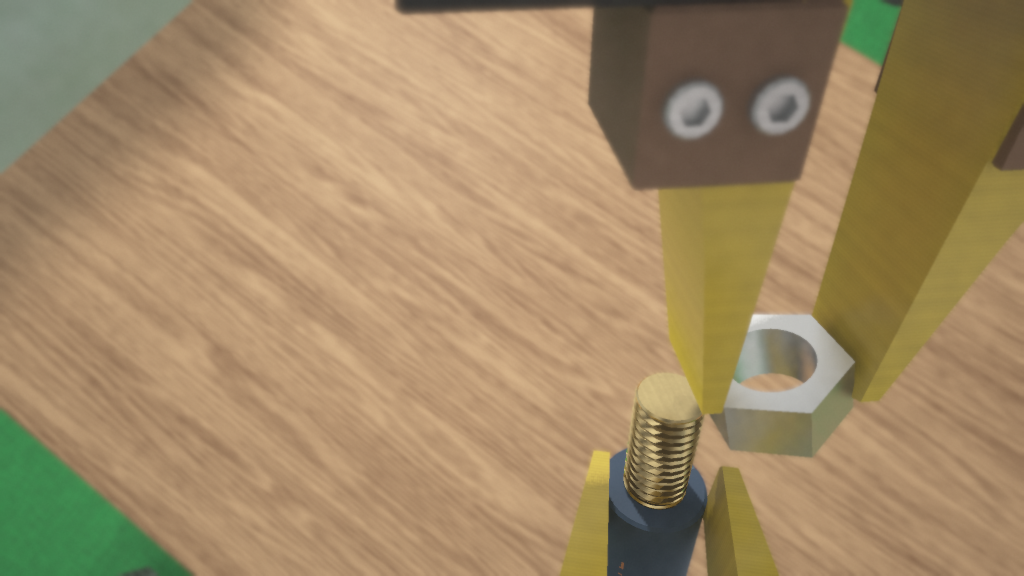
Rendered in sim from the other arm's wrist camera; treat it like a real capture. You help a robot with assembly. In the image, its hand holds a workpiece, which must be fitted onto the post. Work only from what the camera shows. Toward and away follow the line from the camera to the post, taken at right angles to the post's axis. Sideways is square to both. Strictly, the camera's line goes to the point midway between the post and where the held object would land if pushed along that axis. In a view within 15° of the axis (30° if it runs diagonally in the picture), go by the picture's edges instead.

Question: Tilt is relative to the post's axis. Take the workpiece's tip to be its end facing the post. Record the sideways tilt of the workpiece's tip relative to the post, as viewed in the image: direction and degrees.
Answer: Right, 14°
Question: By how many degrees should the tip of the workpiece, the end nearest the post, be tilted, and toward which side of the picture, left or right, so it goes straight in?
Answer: 14° to the left
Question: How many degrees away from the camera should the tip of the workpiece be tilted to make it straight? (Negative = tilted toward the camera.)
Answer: -8°
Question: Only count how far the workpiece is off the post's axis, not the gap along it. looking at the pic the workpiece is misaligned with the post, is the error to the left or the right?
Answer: to the right
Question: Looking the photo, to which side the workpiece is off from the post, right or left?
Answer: Right
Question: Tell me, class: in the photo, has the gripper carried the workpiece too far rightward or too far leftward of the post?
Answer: It has carried it too far rightward.
